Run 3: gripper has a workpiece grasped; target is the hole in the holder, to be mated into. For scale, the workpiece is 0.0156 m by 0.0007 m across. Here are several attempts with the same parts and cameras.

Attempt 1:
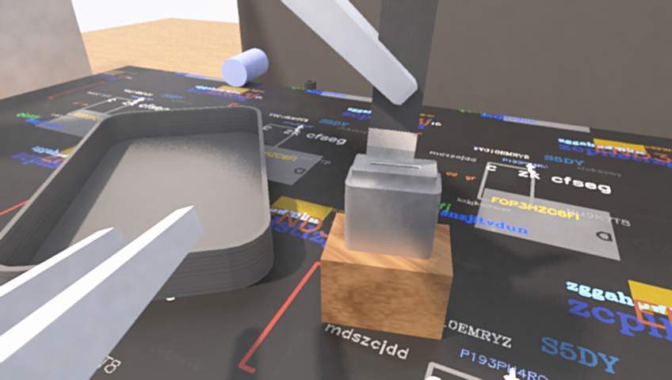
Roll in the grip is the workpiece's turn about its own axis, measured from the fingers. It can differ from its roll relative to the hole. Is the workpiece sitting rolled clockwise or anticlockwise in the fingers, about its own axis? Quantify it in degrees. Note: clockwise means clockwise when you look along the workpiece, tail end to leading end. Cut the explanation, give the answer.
0.1° clockwise

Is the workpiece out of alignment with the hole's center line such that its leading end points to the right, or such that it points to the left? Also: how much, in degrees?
2.7° left

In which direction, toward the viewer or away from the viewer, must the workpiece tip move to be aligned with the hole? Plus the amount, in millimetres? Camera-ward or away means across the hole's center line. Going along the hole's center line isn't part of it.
0.1 mm toward

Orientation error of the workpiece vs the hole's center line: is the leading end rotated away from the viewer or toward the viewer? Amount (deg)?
2.8° toward
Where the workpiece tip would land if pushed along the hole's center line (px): [389, 164]
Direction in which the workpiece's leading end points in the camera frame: [-0.06, 0.89, 0.46]

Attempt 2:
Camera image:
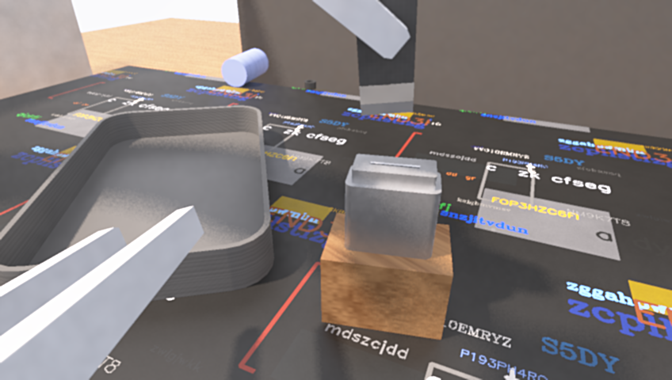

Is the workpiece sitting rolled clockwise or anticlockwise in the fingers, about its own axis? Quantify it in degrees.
2.0° anticlockwise

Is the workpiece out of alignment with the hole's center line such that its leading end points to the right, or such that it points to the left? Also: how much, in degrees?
3.4° right

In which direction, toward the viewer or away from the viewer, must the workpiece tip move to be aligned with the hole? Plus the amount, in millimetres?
3.9 mm away

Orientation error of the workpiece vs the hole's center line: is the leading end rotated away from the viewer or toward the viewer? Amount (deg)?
16.3° away
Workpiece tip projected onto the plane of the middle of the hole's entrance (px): [383, 169]
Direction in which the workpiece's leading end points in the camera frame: [0.09, 0.70, 0.71]

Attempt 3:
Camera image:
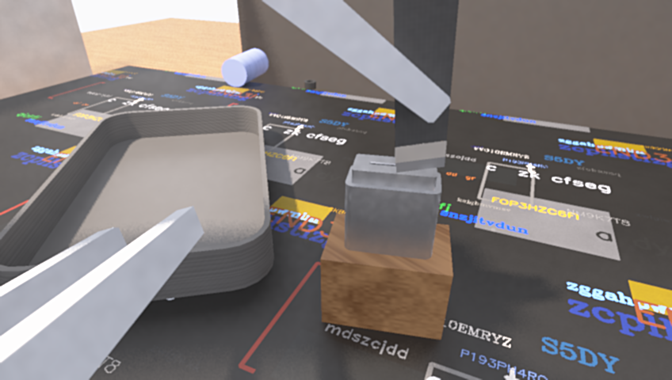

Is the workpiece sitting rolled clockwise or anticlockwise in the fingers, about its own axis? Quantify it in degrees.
7.0° clockwise

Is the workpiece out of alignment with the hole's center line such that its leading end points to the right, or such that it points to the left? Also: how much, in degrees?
3.8° right

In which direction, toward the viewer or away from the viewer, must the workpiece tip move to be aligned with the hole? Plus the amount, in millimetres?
4.9 mm away

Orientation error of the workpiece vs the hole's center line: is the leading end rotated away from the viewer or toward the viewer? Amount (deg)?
13.1° away
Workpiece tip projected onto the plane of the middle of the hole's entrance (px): [419, 173]
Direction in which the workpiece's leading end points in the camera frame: [0.10, 0.74, 0.66]

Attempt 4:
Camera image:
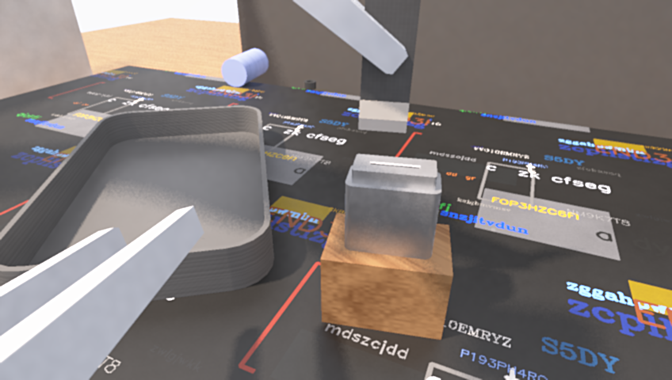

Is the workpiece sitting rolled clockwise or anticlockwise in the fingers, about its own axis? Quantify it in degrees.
4.3° clockwise

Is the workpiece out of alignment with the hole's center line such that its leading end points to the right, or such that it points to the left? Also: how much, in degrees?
1.0° left

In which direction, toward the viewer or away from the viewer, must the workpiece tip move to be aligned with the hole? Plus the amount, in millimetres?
3.4 mm toward

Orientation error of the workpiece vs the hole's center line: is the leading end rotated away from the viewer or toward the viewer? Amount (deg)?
0.4° away
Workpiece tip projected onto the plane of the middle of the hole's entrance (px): [380, 159]
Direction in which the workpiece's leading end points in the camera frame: [-0.02, 0.86, 0.50]

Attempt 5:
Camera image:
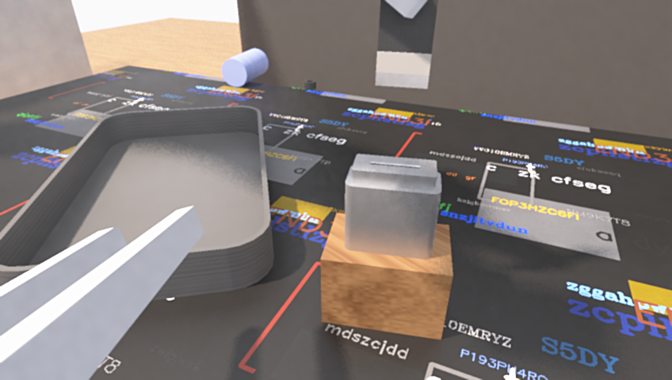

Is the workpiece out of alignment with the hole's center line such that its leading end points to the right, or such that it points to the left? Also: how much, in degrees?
0.5° left

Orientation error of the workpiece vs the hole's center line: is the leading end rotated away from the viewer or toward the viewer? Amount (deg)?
0.1° toward
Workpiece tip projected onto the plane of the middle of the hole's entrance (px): [394, 165]
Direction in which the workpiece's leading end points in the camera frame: [-0.01, 0.87, 0.50]

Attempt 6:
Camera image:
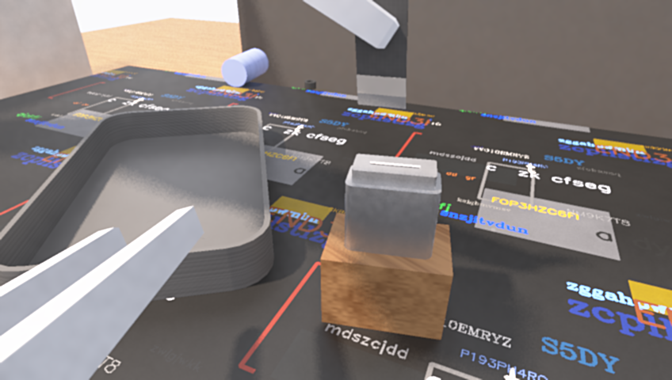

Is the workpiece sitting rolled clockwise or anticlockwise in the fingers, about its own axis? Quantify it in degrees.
10.6° clockwise

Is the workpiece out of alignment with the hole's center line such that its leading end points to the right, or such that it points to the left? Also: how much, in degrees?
3.5° right

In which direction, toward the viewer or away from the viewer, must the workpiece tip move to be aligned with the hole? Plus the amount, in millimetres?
3.8 mm toward

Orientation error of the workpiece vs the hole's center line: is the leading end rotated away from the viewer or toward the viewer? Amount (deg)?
8.7° away
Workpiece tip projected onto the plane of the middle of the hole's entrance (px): [378, 159]
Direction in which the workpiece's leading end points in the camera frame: [0.08, 0.79, 0.61]

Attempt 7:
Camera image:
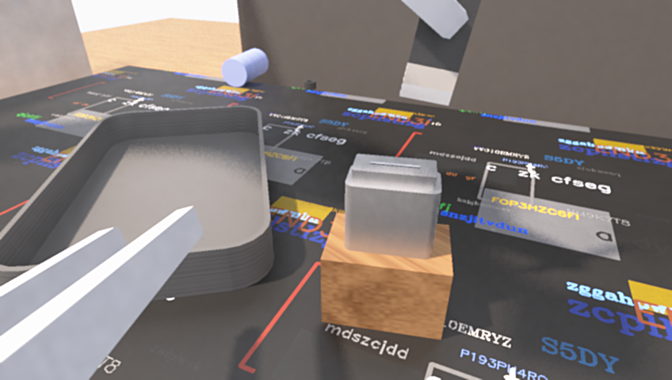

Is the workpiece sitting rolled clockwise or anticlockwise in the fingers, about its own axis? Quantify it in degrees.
10.0° anticlockwise

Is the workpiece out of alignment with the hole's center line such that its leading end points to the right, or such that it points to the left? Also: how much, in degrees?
9.8° left

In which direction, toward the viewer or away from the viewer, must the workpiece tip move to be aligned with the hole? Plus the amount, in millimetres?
1.4 mm toward

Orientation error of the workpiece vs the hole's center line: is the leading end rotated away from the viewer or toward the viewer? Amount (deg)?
6.3° toward
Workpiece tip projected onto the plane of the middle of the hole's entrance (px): [416, 165]
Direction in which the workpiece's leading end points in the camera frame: [-0.19, 0.89, 0.42]

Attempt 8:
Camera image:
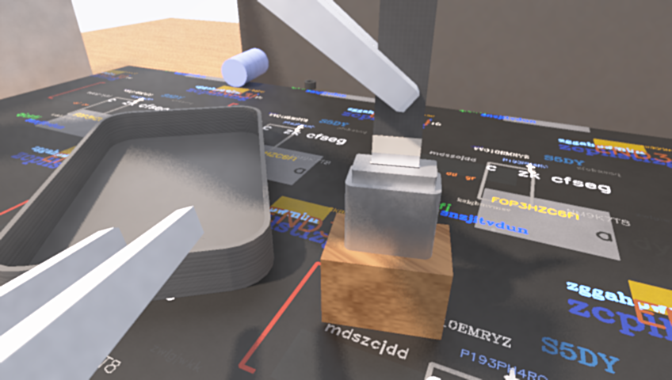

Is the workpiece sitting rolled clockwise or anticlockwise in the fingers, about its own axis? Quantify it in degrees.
0.0°

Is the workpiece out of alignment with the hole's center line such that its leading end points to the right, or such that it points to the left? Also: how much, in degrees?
0.0°

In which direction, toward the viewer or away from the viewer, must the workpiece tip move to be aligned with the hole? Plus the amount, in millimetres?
0.0 mm

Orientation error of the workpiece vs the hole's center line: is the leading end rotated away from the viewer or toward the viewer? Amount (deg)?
0.0°
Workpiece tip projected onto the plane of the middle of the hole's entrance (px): [394, 165]
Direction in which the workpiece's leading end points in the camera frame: [0.00, 0.87, 0.50]
